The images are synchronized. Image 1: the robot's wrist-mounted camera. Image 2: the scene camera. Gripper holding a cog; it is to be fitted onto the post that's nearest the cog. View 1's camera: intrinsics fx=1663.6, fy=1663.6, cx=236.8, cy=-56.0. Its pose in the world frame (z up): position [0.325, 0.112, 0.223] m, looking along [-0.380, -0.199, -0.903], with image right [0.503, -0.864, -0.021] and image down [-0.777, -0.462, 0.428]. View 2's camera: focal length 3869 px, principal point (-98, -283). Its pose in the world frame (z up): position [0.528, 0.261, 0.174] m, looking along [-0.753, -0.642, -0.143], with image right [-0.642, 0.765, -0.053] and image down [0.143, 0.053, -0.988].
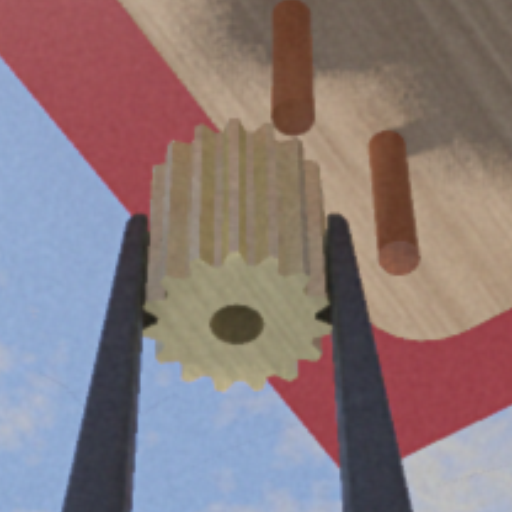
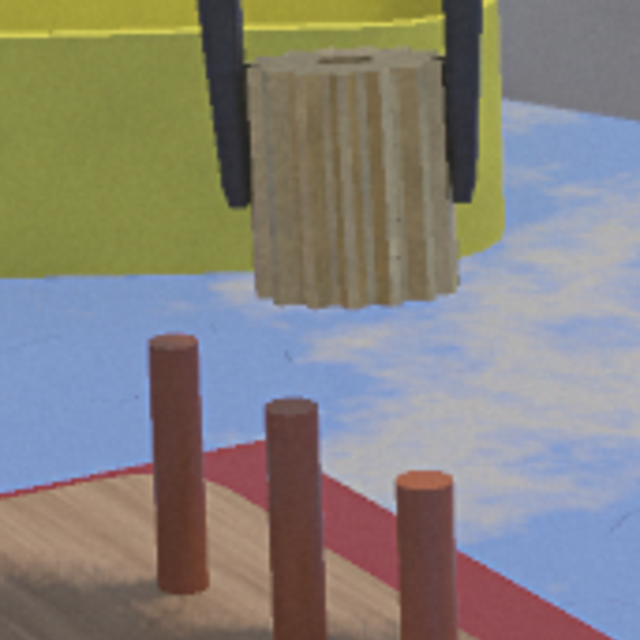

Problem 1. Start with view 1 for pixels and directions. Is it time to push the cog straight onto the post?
No. Swing the cog's back end 6 degrees toward the viewer, pivoting on its leading end. Move the cog 6.4 mm to the right and 2.8 mm toward the viewer. Then slide it straight on.
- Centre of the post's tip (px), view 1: (293, 117)
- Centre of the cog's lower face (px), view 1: (236, 187)
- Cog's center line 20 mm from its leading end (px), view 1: (236, 313)
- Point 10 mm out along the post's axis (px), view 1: (294, 164)
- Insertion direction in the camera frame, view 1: [0.02, -0.43, 0.90]
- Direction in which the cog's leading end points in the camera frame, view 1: [0.00, -0.52, 0.85]
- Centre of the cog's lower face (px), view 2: (356, 289)
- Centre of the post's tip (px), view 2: (291, 406)
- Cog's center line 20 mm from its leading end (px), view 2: (345, 78)
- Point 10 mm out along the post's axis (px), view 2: (287, 303)
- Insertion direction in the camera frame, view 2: [0.05, 0.99, 0.14]
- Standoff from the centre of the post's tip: 10.4 mm
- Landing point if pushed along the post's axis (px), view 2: (360, 396)
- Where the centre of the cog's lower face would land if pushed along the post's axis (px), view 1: (238, 137)
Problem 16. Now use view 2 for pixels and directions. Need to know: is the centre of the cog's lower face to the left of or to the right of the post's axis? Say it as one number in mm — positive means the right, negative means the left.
6.6
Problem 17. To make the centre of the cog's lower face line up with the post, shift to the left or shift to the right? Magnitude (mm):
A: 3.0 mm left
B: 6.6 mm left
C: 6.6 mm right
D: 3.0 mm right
B
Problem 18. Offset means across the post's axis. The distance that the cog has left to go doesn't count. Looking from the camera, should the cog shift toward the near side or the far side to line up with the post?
Near side
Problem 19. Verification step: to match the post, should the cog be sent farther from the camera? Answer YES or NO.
NO
